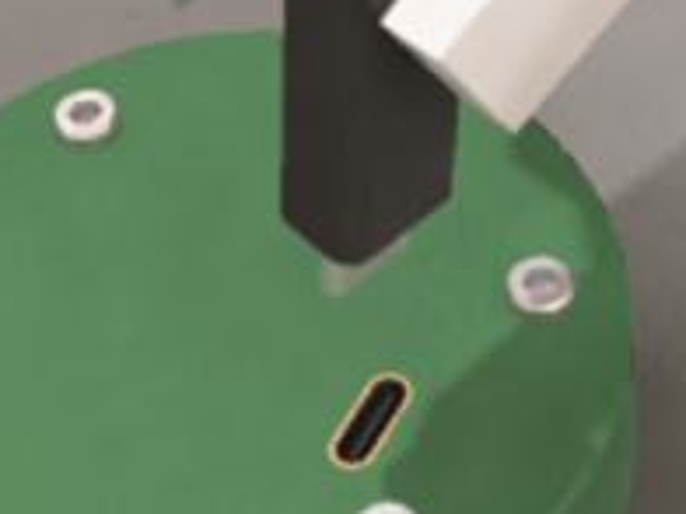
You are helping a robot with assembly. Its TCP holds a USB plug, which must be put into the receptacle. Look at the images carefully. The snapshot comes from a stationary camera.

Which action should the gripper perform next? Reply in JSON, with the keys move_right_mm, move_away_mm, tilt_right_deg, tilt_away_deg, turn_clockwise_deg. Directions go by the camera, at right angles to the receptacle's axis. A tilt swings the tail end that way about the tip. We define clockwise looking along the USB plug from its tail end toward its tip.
{"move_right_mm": -0.9, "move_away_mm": -0.2, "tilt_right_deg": -6, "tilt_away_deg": 1, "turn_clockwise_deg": -17}

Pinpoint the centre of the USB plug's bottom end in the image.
[363, 263]

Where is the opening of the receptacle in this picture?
[371, 420]

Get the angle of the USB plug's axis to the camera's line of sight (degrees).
38°

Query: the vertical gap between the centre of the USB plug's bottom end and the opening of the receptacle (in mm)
19.5 mm

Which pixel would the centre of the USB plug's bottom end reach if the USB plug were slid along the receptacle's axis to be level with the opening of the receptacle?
[382, 417]

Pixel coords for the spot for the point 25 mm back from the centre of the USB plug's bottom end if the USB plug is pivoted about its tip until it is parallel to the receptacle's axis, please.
[336, 35]
